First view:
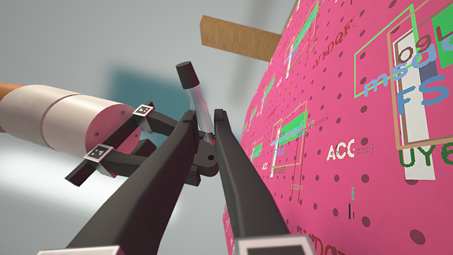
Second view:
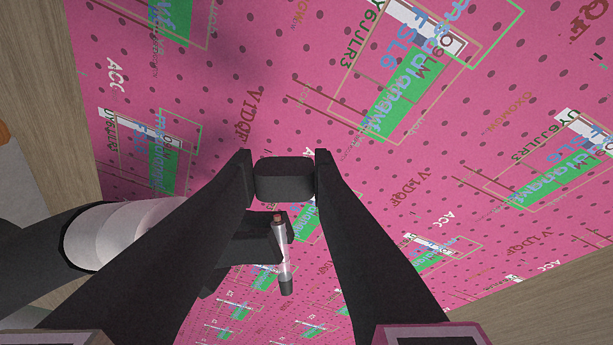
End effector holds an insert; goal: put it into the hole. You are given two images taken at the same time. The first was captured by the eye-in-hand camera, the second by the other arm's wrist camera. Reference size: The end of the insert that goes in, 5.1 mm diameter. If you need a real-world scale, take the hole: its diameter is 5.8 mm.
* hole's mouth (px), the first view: (211, 157)
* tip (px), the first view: (212, 142)
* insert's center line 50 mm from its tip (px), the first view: (189, 80)
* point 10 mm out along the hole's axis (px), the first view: (210, 150)
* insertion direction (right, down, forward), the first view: [0.01, 0.71, 0.71]
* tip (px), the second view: (276, 215)
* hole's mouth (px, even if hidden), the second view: (277, 185)
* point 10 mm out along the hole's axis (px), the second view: (278, 199)
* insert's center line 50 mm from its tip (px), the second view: (285, 280)
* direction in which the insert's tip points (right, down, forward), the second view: [-0.09, -0.97, -0.20]
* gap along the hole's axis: 25.7 mm
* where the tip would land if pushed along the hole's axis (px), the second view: (274, 182)
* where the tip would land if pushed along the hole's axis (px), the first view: (214, 161)
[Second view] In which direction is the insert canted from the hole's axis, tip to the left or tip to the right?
left
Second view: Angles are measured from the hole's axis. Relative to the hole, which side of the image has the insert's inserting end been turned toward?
Left
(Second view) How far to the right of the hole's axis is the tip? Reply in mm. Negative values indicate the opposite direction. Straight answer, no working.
-2.0
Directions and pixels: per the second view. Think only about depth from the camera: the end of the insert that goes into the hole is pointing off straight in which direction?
Away from the camera
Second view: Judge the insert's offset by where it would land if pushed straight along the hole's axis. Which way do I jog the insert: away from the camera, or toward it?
toward
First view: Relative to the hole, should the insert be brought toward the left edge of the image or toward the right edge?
It should be brought toward the left edge.
